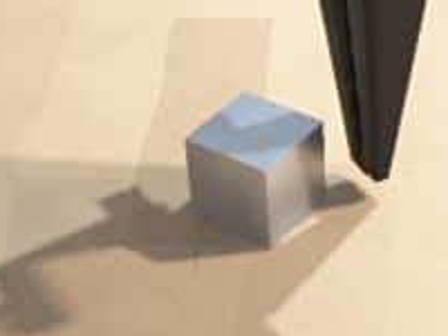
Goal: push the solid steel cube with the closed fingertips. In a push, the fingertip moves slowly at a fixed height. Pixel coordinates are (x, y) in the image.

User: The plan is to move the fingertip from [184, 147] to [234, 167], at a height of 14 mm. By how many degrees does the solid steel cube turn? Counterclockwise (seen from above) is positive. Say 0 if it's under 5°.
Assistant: 0
